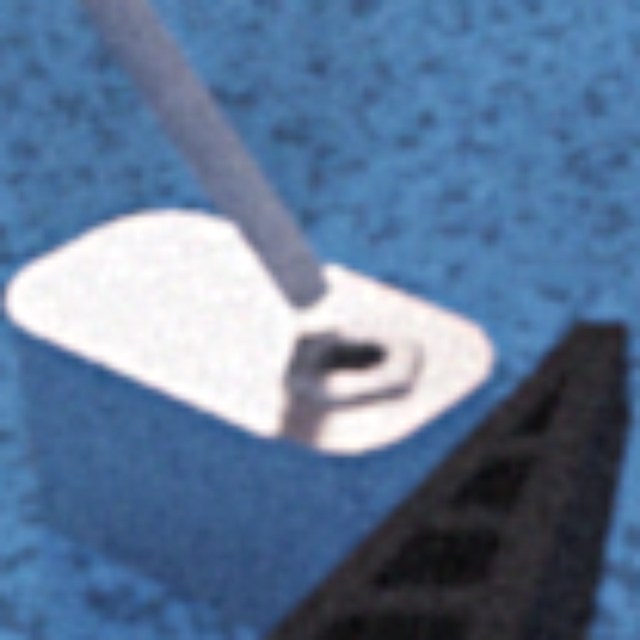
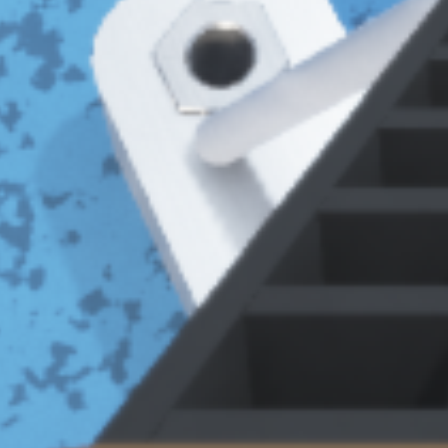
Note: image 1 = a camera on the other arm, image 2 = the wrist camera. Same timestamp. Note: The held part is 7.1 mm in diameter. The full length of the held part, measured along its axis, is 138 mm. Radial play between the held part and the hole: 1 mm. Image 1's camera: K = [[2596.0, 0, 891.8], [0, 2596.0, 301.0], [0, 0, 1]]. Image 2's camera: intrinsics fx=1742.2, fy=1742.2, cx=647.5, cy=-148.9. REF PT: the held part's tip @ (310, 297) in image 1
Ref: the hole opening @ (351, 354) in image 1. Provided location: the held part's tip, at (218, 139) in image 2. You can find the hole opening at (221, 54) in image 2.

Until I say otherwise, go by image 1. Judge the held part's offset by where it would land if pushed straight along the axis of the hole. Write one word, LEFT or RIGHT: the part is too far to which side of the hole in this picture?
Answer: LEFT

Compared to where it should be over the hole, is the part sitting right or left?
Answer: left

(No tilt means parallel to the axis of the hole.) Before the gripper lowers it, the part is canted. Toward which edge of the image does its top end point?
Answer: Left

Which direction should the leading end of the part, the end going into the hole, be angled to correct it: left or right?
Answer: left

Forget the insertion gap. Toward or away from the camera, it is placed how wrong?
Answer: Too far away from the camera

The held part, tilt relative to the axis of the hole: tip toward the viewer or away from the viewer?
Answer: Away
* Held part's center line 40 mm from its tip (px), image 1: (158, 71)
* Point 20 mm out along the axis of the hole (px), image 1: (344, 220)
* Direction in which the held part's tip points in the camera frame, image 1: [0.32, 0.69, 0.65]
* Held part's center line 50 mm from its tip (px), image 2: (393, 41)
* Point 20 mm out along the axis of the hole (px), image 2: (218, 3)
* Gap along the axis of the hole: 1.7 mm
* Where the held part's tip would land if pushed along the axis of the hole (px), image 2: (218, 143)
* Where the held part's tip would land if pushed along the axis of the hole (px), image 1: (311, 308)

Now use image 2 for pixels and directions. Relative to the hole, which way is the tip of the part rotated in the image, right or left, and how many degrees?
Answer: Left, 25 degrees

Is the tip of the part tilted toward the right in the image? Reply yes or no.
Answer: no
